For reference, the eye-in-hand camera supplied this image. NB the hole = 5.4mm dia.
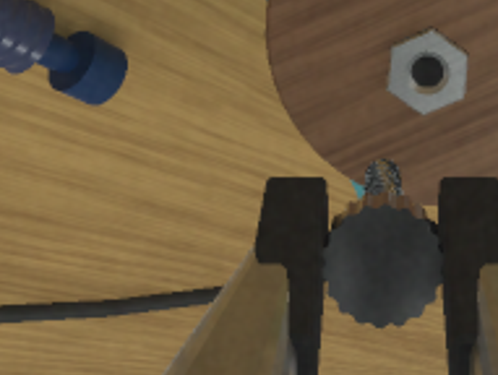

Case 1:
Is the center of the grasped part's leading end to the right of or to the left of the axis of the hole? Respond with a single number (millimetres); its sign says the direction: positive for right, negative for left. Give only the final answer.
-5.5
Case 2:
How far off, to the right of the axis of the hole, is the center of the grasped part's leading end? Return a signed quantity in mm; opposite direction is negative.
-5.5
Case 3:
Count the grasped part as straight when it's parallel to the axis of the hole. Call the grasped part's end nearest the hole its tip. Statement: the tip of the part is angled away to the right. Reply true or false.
false
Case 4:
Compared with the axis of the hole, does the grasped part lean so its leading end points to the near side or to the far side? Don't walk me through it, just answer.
far side
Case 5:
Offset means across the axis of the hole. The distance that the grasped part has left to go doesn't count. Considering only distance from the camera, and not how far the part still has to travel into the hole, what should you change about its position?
Move it closer to the camera
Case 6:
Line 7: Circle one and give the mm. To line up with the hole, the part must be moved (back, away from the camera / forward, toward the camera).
Forward, toward the camera, 8.1 mm
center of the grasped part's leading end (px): (383, 175)
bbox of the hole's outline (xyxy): [411, 57, 443, 89]
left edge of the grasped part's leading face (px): (365, 174)
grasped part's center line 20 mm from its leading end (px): (383, 221)
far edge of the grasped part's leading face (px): (381, 193)
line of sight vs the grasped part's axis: 14°
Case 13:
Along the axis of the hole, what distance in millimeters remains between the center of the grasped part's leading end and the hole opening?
Can't tell exactly when looking along the axis: roughly 22 to 37 mm. A side view would help.
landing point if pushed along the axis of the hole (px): (391, 117)
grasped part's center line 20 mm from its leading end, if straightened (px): (374, 241)
